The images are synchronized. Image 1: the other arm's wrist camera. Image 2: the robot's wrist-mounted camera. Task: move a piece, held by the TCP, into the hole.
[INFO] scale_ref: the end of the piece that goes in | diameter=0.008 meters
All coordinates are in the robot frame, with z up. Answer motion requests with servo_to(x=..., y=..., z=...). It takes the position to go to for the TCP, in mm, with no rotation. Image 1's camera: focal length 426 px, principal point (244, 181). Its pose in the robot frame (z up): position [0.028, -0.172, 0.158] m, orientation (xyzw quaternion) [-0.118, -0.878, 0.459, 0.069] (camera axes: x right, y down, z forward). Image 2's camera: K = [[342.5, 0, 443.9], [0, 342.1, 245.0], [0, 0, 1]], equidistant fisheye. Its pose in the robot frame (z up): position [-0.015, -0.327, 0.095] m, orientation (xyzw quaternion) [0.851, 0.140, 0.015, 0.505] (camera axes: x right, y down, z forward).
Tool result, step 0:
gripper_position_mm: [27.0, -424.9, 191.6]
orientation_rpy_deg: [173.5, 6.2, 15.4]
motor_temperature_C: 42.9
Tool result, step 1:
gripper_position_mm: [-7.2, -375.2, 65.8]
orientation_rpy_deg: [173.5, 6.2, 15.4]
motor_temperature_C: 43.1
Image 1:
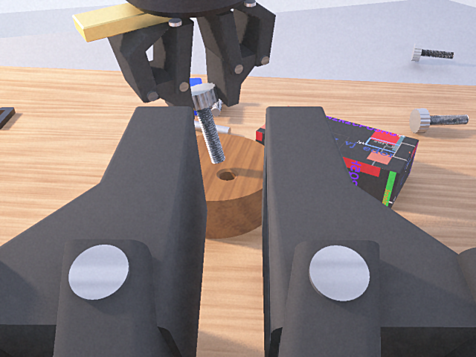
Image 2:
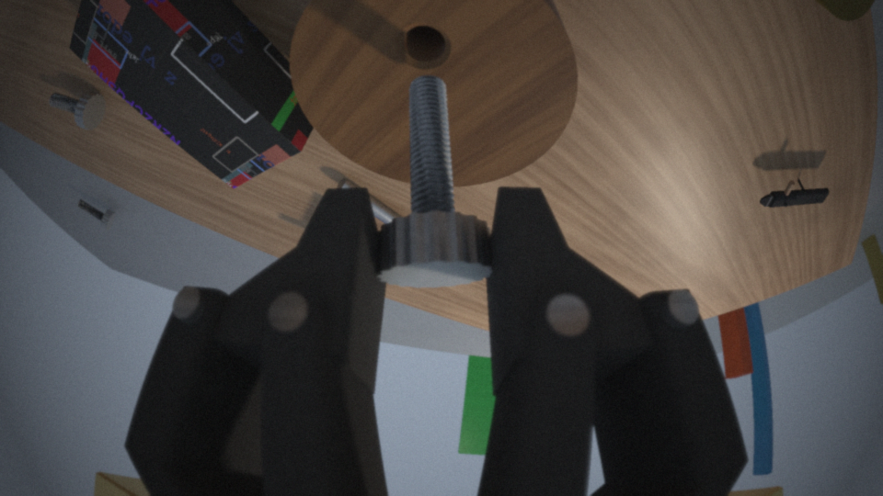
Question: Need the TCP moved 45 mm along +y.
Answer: servo_to(x=-7.2, y=-330.2, z=65.8)
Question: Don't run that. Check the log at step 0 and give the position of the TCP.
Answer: [27.0, -424.9, 191.6]
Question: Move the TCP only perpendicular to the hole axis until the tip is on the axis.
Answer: servo_to(x=-10.6, y=-368.7, z=65.8)
